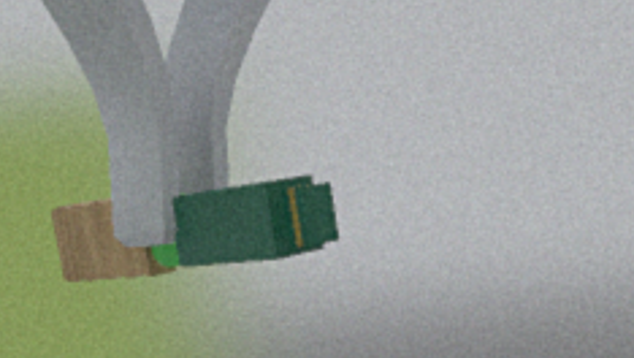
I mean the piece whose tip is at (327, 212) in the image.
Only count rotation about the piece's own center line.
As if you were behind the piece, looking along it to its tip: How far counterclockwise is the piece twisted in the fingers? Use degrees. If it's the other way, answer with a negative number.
-9
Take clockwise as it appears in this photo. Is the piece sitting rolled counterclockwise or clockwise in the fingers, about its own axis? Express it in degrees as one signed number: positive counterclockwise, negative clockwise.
9
